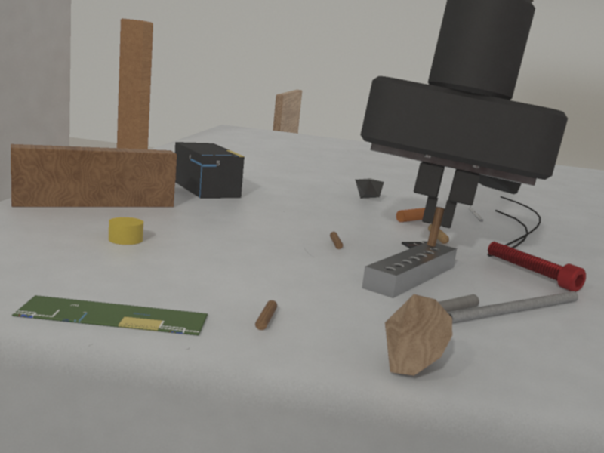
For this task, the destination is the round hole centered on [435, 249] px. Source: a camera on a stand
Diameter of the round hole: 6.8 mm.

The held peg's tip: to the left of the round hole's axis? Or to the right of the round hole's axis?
Left

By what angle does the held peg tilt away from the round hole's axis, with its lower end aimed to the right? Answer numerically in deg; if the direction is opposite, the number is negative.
-4

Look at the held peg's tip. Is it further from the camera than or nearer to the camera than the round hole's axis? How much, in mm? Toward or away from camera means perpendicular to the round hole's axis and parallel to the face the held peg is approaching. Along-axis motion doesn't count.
Hard to tell from this view: probably between 1 mm nearer and 12 mm further. A closer look or another angle would help.
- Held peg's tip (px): (431, 245)
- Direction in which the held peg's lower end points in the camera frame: [-0.20, 0.96, 0.18]

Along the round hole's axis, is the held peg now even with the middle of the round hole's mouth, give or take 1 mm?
Yes
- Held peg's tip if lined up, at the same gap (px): (435, 248)
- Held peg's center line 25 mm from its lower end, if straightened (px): (436, 213)
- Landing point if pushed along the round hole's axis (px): (431, 246)
